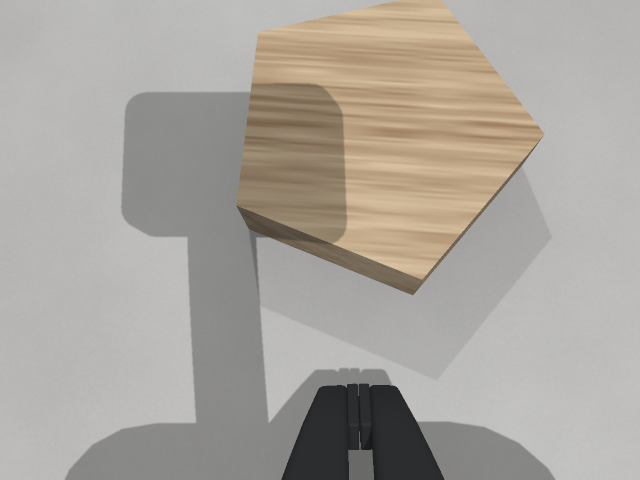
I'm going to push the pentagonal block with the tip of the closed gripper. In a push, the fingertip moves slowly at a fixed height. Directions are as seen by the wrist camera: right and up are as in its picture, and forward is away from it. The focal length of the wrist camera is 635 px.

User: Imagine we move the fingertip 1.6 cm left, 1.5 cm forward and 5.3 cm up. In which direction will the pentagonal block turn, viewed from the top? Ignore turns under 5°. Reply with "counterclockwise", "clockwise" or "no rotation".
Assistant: clockwise

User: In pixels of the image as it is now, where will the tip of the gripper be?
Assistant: (293, 177)
